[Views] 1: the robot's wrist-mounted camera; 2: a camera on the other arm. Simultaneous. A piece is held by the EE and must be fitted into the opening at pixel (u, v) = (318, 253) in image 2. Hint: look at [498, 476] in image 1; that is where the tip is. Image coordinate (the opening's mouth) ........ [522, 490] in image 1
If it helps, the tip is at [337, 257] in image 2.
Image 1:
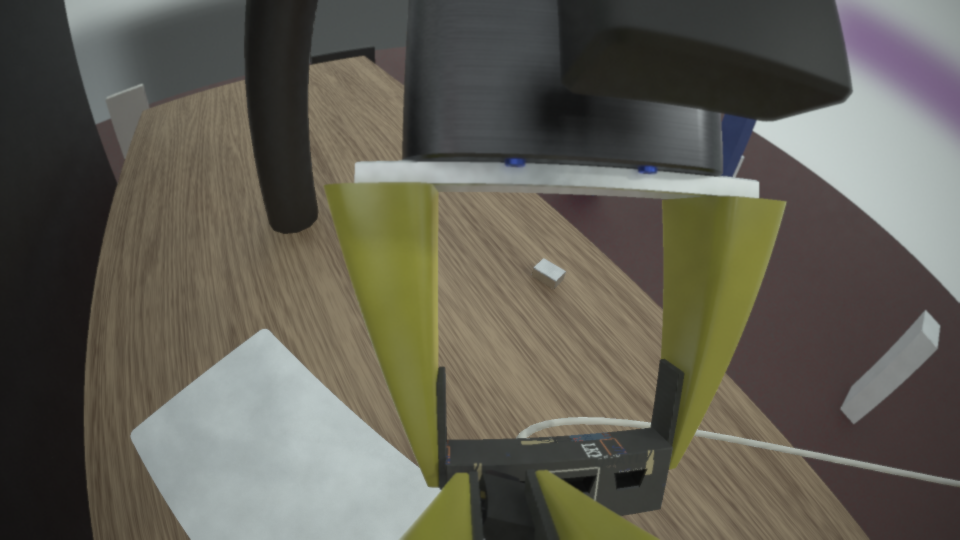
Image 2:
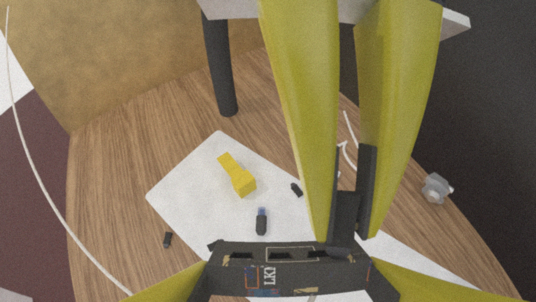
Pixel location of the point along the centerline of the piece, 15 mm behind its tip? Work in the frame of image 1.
[503, 503]
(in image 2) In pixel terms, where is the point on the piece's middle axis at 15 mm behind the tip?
[341, 225]
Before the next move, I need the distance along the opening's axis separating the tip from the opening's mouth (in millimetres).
0.5 mm
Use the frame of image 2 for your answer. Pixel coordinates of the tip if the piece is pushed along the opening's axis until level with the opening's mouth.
[337, 258]
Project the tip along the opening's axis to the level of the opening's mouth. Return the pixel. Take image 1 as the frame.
[498, 475]
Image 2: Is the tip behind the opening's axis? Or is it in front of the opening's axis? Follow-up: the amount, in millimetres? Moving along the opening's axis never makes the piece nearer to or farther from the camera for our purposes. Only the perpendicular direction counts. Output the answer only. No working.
in front, 3.4 mm
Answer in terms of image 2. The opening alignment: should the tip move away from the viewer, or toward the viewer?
away
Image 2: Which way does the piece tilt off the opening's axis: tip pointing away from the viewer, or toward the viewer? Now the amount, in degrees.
away, 4 degrees
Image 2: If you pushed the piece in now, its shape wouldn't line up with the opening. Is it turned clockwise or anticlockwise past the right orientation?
It's turned clockwise past it.
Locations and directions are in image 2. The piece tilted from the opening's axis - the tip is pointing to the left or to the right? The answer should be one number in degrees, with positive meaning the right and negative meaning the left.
-2
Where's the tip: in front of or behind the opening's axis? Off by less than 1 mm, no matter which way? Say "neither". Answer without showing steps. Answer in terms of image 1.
in front
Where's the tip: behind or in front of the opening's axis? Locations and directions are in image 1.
in front
